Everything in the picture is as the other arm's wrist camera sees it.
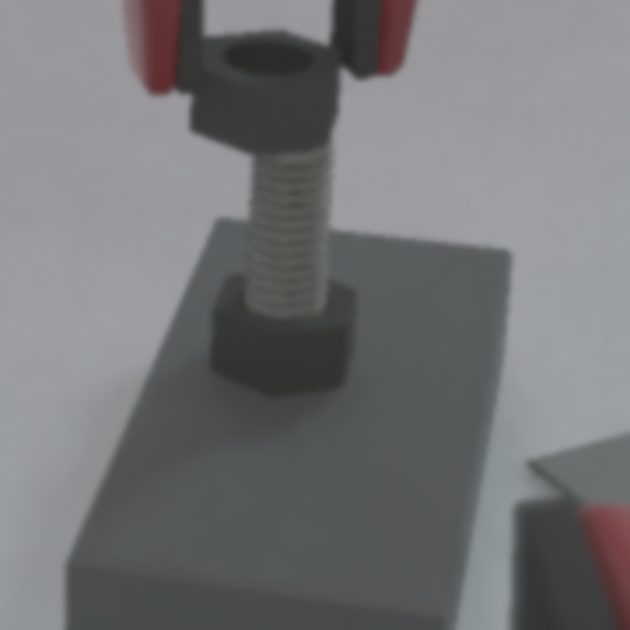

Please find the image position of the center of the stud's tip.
(293, 138)
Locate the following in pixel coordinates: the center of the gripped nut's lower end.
(264, 125)
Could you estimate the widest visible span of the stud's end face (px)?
83
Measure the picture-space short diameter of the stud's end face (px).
32
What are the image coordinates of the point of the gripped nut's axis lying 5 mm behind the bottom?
(267, 75)
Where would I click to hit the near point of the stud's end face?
(293, 154)
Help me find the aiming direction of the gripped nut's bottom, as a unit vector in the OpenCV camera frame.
[-0.02, 0.93, 0.38]
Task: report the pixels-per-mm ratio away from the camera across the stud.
4.2
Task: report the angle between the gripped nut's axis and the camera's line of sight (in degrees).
66
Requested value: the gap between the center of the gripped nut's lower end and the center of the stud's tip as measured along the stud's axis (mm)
2
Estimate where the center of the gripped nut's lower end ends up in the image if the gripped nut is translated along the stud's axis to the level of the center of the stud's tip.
(263, 140)
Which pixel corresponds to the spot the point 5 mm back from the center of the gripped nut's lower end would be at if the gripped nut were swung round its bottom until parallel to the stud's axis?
(266, 75)
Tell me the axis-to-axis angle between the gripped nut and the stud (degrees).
1
